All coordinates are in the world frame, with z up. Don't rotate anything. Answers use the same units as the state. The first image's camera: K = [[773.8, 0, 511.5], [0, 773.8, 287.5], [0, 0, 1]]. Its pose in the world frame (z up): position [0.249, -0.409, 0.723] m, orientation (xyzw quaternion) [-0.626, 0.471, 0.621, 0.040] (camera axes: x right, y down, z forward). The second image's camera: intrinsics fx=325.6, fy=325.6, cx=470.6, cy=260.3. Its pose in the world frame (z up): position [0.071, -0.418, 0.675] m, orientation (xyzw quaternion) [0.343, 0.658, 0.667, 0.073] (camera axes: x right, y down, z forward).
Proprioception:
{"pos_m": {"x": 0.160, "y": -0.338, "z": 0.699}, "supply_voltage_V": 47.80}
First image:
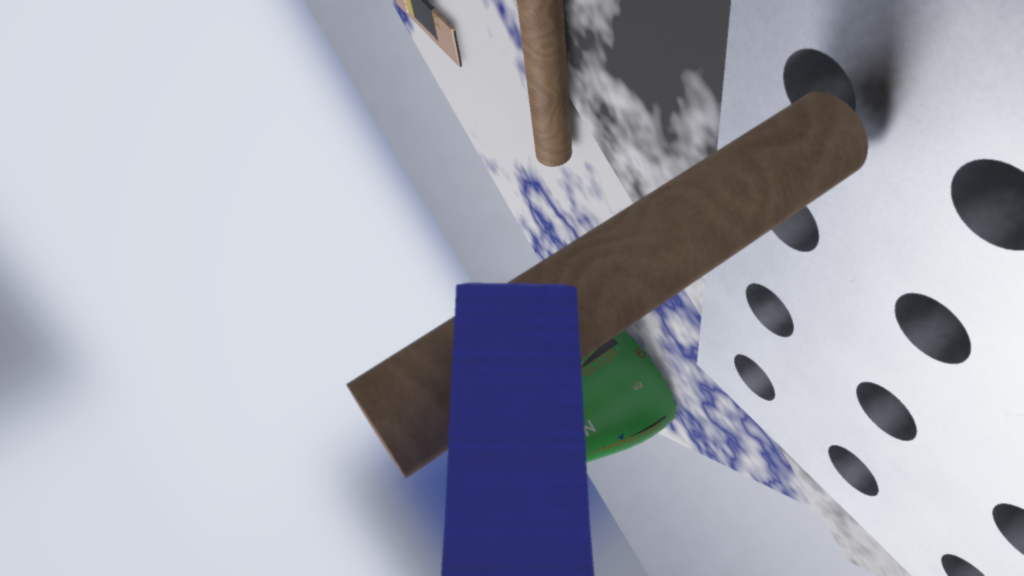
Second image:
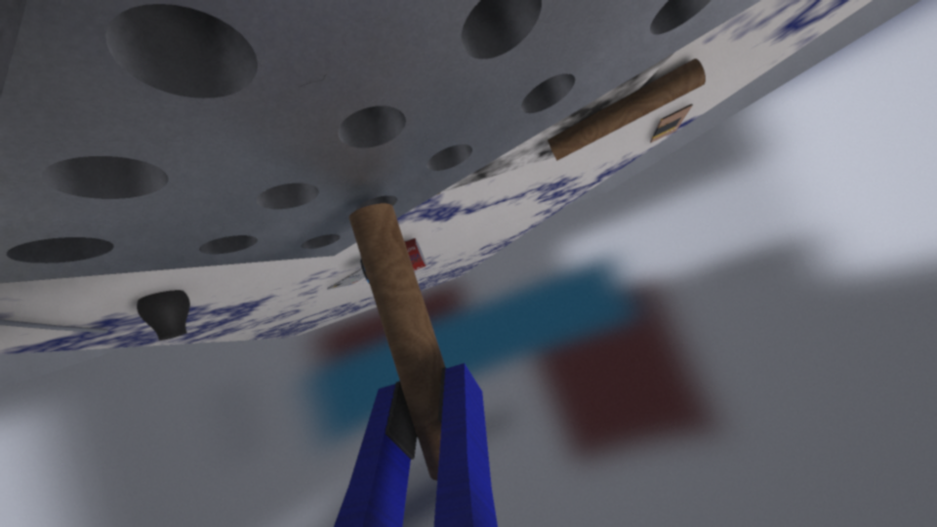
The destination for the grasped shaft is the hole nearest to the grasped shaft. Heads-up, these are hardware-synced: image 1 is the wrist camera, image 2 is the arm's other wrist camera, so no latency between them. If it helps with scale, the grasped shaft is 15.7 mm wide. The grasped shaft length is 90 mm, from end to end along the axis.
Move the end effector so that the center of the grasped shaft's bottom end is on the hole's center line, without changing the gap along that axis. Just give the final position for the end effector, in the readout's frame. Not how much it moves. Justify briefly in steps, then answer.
Now at {"x": 0.160, "y": -0.338, "z": 0.699}
Move by {"x": 0.003, "y": 0.007, "z": 0.000}
x: 0.160 + 0.003 = 0.163
y: -0.338 + 0.007 = -0.331
z: 0.699 + 0.000 = 0.699
Answer: {"x": 0.163, "y": -0.331, "z": 0.699}
